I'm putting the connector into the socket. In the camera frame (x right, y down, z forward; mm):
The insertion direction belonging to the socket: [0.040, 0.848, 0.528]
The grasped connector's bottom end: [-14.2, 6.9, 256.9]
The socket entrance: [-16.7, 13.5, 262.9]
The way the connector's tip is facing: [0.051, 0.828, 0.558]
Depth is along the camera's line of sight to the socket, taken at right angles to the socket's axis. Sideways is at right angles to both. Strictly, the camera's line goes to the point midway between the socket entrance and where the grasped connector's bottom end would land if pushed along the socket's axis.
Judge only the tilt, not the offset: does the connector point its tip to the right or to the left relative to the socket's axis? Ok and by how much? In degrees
1° right
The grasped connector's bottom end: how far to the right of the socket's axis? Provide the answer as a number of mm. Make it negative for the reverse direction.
+3
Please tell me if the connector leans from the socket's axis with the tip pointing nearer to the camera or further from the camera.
Further
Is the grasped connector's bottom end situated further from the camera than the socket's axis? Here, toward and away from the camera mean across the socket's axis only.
No
